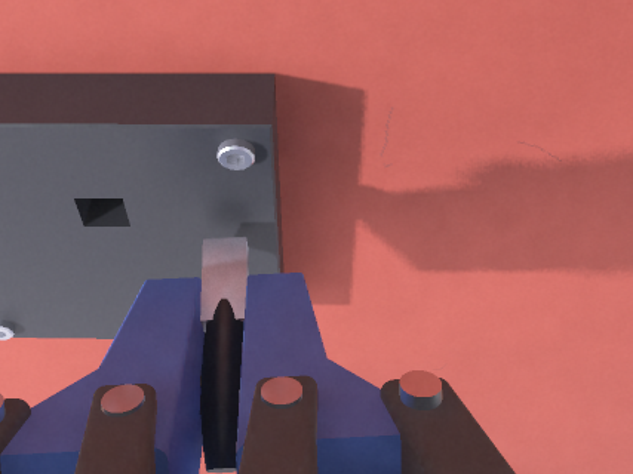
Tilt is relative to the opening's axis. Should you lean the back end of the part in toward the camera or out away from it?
toward
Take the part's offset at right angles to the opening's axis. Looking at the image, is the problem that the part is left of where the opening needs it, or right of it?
It's right of it.
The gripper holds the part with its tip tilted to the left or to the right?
The tip is tilted to the left.
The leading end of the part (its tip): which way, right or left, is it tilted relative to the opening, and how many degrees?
Left, 6°
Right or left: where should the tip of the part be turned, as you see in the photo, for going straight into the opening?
right
